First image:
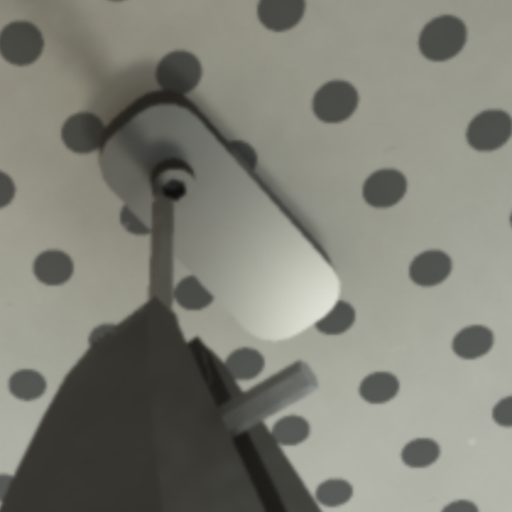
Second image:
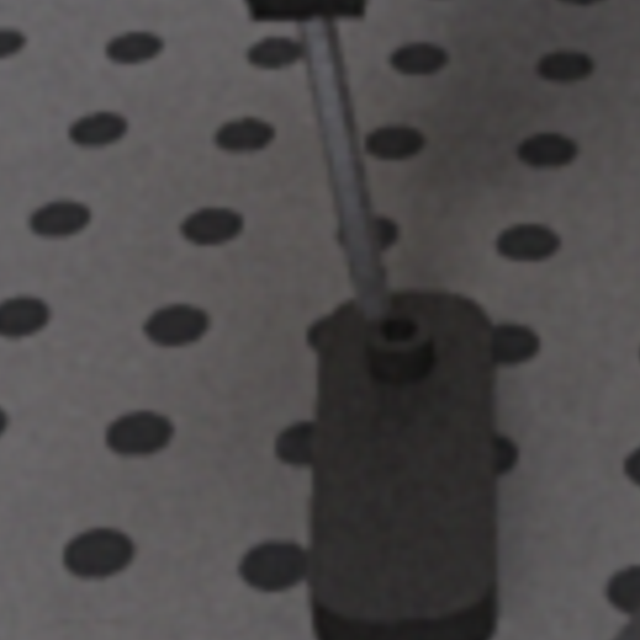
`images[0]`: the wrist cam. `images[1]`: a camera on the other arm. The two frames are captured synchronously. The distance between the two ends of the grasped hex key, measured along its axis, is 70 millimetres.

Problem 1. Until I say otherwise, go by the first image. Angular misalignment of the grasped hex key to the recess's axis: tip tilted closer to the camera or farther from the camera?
closer

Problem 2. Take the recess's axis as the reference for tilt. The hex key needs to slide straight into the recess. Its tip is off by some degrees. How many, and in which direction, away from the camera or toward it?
3 degrees, toward the camera.

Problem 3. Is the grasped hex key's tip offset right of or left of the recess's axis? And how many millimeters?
2.4 mm left

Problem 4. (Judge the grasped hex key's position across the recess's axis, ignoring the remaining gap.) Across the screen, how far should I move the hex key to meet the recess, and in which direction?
2.4 mm to the right

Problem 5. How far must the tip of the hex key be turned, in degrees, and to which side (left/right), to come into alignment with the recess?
5 degrees, left

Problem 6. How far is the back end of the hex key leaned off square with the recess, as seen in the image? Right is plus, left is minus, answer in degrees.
-5°

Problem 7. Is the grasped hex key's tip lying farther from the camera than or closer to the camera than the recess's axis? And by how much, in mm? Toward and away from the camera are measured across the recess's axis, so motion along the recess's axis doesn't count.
1.2 mm farther
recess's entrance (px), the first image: (174, 190)
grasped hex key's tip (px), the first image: (163, 205)
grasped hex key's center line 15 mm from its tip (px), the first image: (162, 248)
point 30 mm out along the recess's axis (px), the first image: (188, 269)
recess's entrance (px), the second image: (398, 329)
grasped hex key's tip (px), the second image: (375, 309)
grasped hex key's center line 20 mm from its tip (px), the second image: (346, 170)
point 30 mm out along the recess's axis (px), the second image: (386, 115)
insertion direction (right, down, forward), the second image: [-0.03, 0.71, 0.70]
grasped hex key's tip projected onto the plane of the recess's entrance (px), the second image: (376, 329)
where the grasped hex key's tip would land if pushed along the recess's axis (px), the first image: (162, 198)

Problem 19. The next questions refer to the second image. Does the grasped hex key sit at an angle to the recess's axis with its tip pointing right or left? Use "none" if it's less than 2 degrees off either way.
right

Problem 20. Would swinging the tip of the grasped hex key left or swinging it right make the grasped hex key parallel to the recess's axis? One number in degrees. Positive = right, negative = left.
-6
